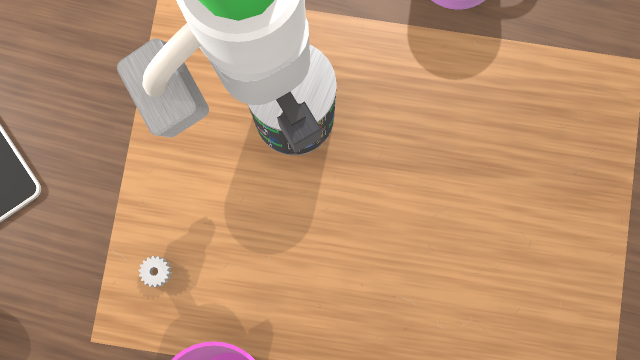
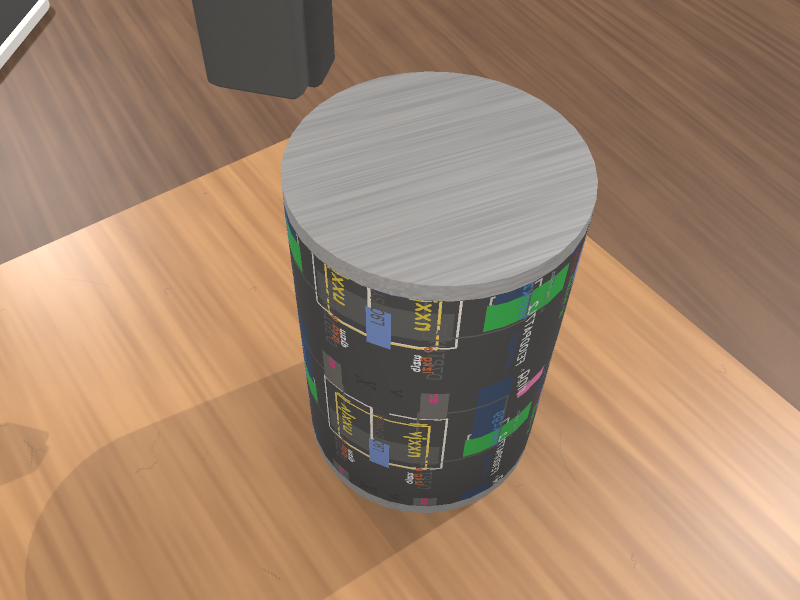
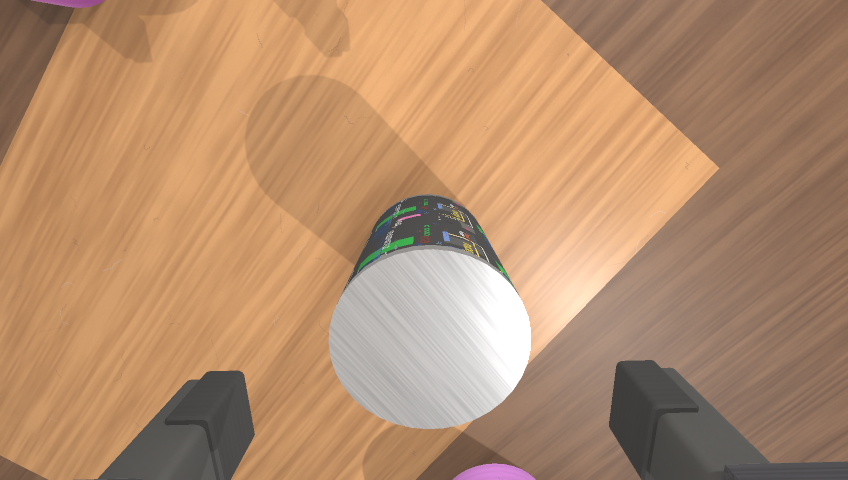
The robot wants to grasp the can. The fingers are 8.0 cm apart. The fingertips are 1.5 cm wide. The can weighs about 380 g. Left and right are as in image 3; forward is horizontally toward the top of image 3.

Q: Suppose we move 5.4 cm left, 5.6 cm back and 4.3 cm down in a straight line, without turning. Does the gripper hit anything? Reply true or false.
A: false
